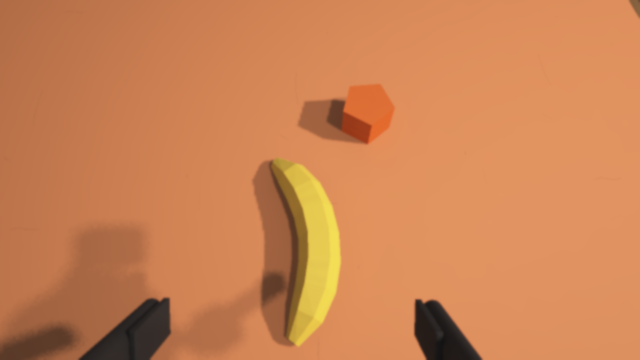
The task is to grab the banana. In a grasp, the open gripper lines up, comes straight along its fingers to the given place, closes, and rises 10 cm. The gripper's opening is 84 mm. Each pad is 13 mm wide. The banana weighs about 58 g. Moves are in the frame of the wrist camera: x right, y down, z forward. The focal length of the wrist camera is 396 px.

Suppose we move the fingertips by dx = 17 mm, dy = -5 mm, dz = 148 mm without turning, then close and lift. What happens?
It's held firmly, and lifts cleanly.

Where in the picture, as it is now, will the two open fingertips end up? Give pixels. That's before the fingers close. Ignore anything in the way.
[271, 238] and [388, 239]

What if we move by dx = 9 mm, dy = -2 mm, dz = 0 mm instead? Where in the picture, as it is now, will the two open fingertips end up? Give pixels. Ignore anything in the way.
[195, 308] and [439, 309]

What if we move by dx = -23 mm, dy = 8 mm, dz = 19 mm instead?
[129, 319] and [343, 320]
